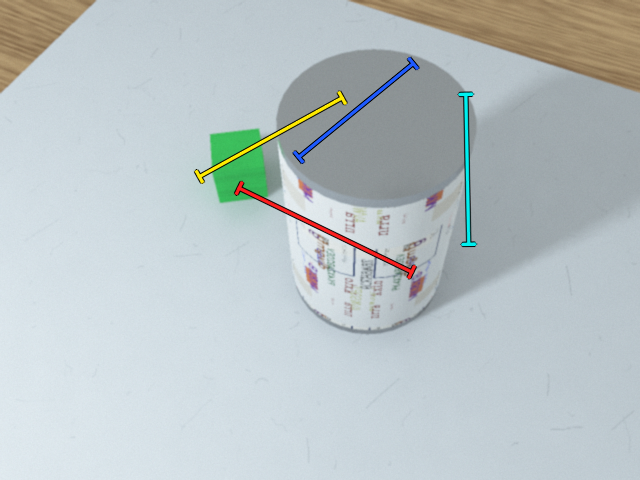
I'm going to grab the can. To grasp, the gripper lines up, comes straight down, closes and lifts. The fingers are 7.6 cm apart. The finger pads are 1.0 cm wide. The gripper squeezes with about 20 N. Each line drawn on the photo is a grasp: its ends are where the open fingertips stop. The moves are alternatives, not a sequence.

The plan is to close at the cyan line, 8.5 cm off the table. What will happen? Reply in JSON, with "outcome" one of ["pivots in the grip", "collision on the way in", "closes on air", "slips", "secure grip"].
{"outcome": "slips"}

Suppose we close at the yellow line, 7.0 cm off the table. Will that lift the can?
No
